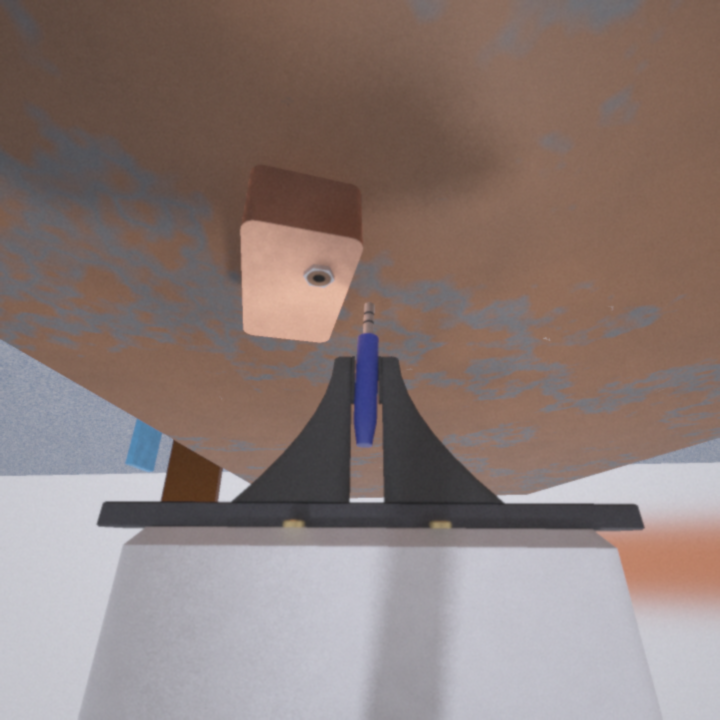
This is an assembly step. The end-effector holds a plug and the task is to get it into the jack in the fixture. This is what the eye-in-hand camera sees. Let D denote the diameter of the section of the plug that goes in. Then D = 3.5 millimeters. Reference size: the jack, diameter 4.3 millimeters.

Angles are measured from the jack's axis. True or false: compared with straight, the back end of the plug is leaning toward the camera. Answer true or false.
true
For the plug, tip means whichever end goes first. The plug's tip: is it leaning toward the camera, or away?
away
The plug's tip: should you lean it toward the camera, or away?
toward
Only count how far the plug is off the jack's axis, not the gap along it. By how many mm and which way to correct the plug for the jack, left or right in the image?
17 mm left
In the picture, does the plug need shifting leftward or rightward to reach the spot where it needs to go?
It needs shifting leftward.
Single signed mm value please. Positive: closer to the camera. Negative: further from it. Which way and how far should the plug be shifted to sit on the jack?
8
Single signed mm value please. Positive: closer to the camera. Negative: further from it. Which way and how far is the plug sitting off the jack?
-8
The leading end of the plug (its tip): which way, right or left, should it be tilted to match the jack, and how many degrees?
Left, 4°
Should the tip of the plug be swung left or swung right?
It should be swung left.
